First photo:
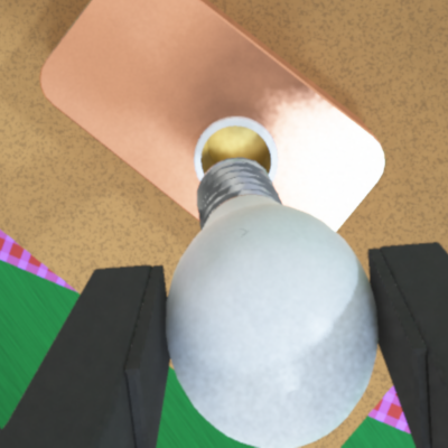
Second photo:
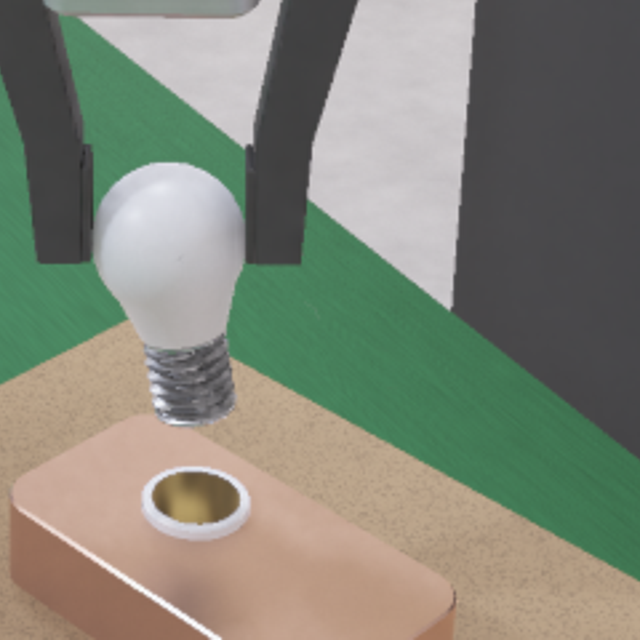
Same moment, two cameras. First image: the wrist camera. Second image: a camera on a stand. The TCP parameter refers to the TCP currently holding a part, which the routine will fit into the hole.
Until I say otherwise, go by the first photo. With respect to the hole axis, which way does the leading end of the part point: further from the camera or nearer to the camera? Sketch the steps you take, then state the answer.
Leading end at [234, 192]
50 mm back along its center line: [295, 399]
If it were straight, that would be at [215, 355]
The difference has a component of 37.9 px further from the camera
At about 8.27 px/mm, that's 37.9 / 8.27 = 4.6 mm
Its tail end leans asin(4.6 / 50) = 5° that way, so its leading end points nearer to the camera
So: nearer
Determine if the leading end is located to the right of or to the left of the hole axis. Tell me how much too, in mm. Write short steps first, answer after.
Leading end at [234, 192], hole at [235, 160]
Gap along the axis ≈ 20.2 mm
Pushed straight in, it lands at [238, 162]
Its miss has a component of 2.8 px to the right
Scale that way ≈ 3.97 px/mm
Offset = 2.8 / 3.97 = 0.7 mm
So: right, 0.7 mm
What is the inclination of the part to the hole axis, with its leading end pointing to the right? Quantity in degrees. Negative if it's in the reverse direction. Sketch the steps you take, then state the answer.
Leading end at [234, 192]
50 mm back along its center line: [295, 399]
If it were straight, that would be at [215, 355]
The difference has a component of 86.0 px to the right
At about 8.61 px/mm, that's 86.0 / 8.61 = 10.0 mm
Its tail end leans asin(10.0 / 50) = 12° that way, so its leading end points to the left
So: -12
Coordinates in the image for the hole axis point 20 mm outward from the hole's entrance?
[231, 190]
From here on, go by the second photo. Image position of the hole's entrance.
[195, 497]
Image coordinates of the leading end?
[195, 409]
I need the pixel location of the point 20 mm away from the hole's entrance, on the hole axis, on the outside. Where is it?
[199, 412]
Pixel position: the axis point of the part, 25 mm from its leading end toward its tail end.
[177, 292]
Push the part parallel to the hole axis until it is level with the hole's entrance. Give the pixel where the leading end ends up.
[192, 495]
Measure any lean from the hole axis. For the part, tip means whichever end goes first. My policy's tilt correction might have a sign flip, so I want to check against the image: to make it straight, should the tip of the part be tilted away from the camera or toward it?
The tip should be tilted away from the camera.
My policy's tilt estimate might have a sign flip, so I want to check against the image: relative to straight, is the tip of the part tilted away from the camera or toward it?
The tip is tilted toward the camera.
